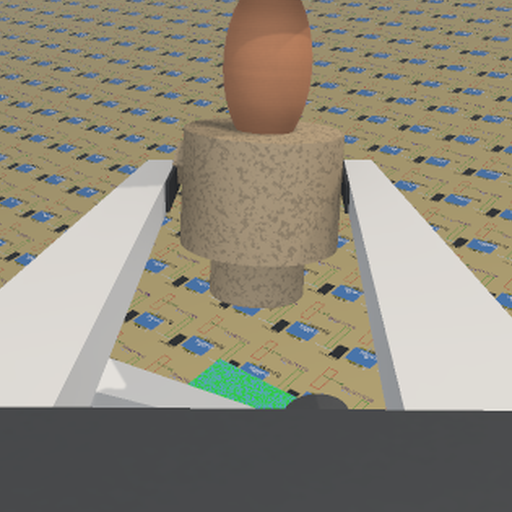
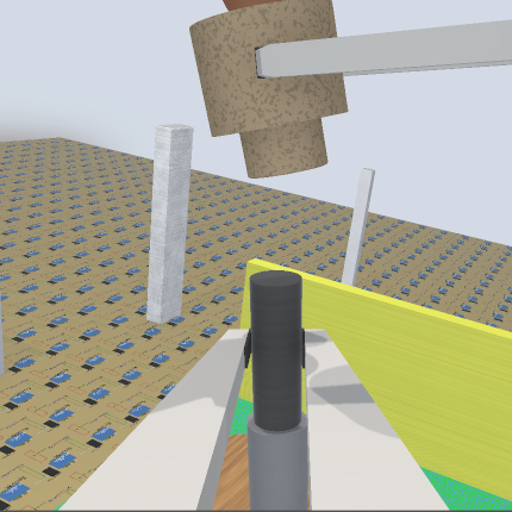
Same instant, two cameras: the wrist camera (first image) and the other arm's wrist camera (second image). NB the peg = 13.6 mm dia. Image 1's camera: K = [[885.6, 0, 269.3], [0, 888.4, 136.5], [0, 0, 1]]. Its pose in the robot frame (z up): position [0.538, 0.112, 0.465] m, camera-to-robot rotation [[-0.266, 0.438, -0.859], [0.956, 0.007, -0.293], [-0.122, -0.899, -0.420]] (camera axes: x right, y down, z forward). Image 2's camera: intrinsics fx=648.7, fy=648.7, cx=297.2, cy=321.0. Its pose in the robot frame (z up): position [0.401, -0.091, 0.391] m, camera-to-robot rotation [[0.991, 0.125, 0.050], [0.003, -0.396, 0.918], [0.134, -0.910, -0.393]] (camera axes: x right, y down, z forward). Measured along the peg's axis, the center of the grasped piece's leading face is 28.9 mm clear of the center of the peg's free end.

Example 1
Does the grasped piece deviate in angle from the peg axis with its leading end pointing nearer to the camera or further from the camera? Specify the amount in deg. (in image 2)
Nearer, 4.1°
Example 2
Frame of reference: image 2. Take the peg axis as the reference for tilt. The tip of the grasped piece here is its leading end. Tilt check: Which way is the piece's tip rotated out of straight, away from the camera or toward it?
The tip is rotated 4.1° toward the camera.
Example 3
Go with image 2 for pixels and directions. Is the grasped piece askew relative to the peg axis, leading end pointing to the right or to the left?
Right
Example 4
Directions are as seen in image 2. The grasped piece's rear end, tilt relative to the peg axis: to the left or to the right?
Left
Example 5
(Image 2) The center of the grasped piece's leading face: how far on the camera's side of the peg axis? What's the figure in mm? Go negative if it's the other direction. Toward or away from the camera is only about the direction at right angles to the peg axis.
10.1
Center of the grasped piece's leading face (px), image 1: [256, 292]
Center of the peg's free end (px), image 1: [316, 413]
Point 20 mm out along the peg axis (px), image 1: [311, 327]
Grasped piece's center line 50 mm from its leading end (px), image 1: [269, 37]
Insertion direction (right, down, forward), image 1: [0.06, 0.95, 0.31]
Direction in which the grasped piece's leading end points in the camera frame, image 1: [-0.05, 0.99, 0.16]
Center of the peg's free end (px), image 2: [275, 278]
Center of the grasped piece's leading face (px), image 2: [288, 170]
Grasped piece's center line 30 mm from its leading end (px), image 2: [262, 28]
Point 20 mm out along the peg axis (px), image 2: [274, 200]
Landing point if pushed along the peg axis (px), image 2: [288, 290]
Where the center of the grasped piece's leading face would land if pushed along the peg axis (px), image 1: [265, 417]
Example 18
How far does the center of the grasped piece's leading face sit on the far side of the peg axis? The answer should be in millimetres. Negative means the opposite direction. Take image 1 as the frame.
-0.4
